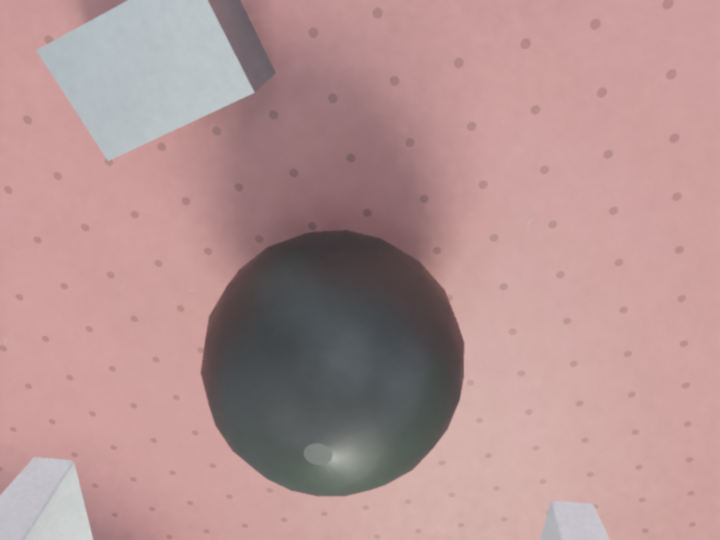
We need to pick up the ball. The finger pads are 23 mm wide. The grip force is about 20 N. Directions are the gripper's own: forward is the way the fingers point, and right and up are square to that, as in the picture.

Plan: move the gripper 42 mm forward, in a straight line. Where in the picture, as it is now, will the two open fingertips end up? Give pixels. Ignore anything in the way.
[162, 370] and [504, 397]

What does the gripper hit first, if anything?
Nothing
